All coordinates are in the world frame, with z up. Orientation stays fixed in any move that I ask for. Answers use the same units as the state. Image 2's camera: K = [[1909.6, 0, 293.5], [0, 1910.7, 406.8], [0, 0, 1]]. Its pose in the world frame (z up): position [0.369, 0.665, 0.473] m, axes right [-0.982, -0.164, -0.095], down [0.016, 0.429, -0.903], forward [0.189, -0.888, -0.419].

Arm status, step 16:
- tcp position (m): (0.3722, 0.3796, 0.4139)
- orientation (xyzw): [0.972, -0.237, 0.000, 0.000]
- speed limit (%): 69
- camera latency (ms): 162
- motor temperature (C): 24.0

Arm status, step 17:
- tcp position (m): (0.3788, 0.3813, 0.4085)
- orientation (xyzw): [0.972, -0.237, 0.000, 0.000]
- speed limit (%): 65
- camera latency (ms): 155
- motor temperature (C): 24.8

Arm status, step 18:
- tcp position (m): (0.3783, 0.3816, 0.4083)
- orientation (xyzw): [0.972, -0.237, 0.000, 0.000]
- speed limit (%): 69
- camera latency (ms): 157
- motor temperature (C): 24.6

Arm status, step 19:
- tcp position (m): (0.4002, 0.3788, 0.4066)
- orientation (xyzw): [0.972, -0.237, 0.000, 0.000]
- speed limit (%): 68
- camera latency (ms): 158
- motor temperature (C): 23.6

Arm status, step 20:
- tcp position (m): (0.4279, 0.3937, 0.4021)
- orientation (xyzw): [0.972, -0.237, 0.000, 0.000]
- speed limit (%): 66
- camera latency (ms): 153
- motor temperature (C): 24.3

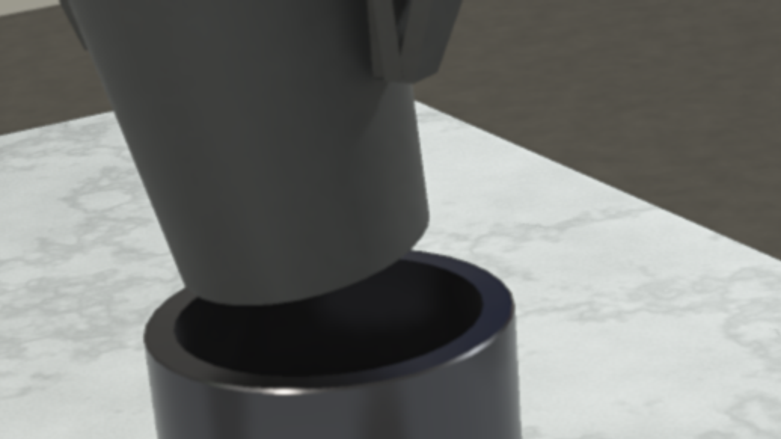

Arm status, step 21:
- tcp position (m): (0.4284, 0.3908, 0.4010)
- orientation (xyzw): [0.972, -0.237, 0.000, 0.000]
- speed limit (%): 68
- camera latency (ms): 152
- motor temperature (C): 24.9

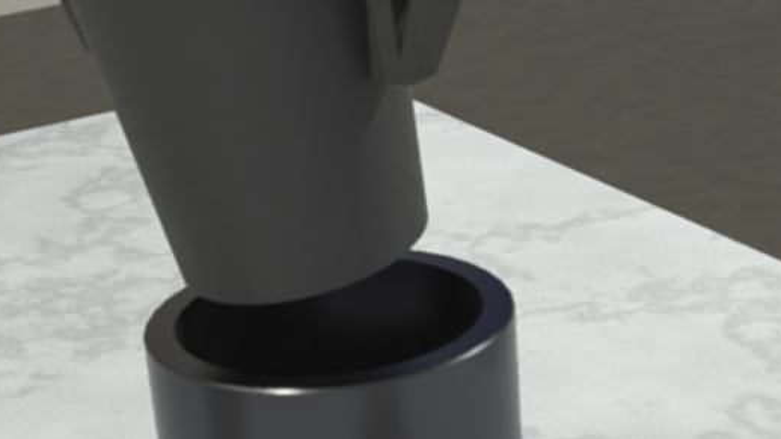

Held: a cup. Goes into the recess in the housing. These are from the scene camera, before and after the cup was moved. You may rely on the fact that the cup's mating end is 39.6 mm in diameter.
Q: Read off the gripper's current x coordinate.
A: 0.4284
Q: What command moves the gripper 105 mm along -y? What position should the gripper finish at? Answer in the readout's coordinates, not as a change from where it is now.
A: (0.4284, 0.2858, 0.4010)
